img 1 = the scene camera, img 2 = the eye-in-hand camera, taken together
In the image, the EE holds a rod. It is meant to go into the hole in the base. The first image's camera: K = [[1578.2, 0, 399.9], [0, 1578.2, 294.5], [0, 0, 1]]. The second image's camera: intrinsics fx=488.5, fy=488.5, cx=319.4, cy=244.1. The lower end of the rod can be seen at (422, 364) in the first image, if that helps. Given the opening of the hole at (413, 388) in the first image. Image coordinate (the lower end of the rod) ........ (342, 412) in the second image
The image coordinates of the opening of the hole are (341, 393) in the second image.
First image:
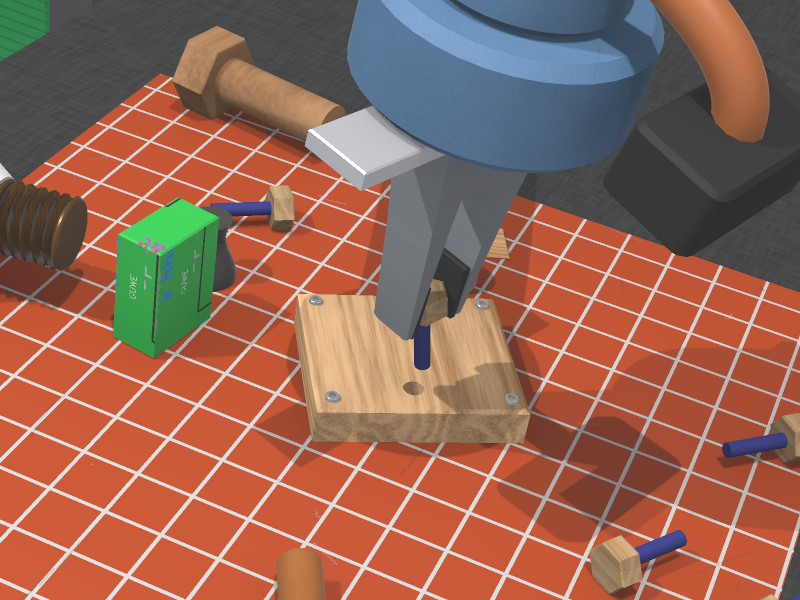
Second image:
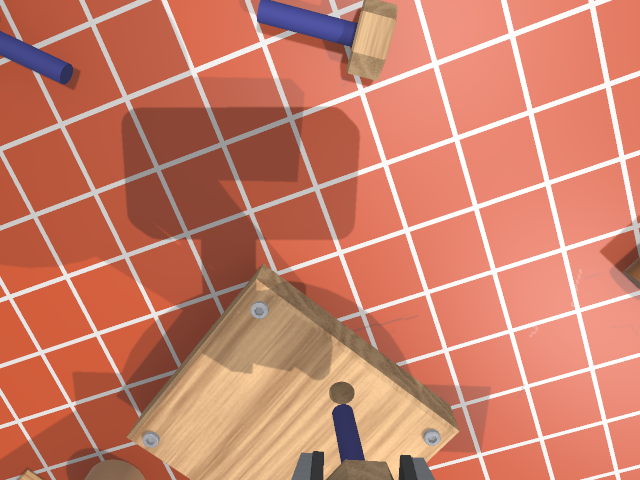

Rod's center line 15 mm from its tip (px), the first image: (422, 328)
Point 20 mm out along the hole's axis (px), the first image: (423, 339)
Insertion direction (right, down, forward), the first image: [-0.14, 0.80, 0.58]
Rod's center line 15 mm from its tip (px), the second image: (352, 459)
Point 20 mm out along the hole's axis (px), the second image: (342, 443)
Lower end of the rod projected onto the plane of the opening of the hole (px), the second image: (342, 387)
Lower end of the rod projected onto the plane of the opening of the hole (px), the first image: (417, 391)

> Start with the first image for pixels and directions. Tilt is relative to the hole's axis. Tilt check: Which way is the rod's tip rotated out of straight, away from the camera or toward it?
The tip is rotated 4° away from the camera.

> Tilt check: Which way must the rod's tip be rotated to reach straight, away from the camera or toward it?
The tip must be rotated 4° toward the camera.

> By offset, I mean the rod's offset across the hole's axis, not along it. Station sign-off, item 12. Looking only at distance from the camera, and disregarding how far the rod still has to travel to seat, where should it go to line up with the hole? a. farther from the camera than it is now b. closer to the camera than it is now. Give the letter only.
a

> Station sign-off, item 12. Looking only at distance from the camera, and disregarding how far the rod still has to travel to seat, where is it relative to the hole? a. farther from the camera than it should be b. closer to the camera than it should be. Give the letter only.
b

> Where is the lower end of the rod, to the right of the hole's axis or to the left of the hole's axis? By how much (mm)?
Right, 1.3 mm

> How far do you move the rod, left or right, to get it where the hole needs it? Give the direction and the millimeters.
1.3 mm left

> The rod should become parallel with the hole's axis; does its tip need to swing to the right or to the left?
Left

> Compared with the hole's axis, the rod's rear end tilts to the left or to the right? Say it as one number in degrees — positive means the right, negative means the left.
-8

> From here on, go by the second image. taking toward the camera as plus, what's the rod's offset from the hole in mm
+1.7 mm

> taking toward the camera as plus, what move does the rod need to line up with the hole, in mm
-1.7 mm
